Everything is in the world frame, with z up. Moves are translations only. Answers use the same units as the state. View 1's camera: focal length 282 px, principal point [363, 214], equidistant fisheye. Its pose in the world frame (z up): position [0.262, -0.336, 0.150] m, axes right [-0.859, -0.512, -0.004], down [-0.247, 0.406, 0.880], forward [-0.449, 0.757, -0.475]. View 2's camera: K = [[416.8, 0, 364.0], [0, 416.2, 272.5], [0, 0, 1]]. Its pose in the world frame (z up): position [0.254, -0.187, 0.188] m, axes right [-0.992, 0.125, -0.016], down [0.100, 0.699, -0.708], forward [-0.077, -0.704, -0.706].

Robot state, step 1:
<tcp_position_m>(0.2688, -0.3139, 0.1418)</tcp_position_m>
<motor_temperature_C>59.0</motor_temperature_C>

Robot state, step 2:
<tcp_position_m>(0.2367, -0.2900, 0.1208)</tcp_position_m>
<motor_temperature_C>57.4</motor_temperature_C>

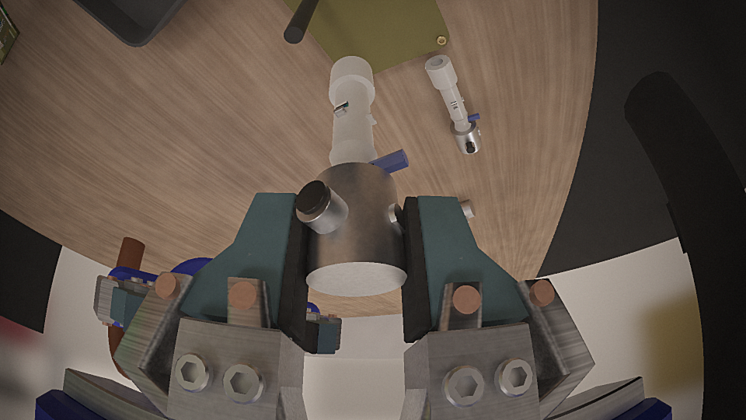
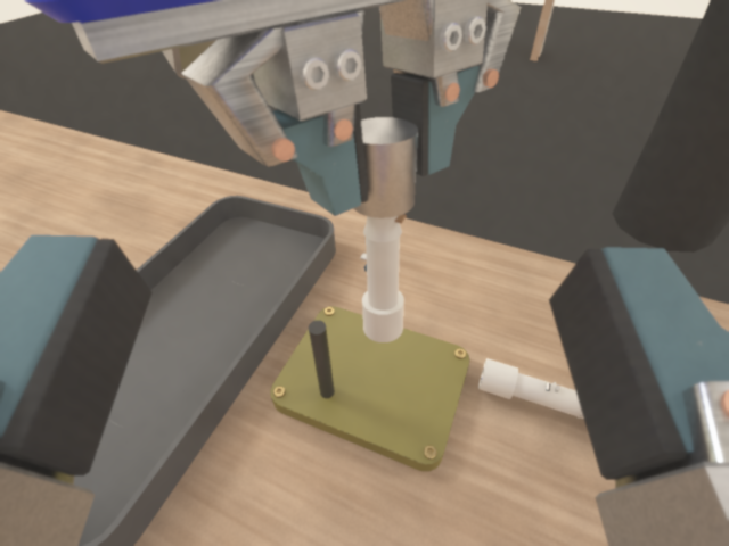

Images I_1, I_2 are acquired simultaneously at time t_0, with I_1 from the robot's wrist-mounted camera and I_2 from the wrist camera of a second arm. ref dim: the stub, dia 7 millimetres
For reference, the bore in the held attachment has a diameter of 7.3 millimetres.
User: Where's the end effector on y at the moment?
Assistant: -0.2900
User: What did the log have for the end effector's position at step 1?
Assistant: (0.2688, -0.3139, 0.1418)
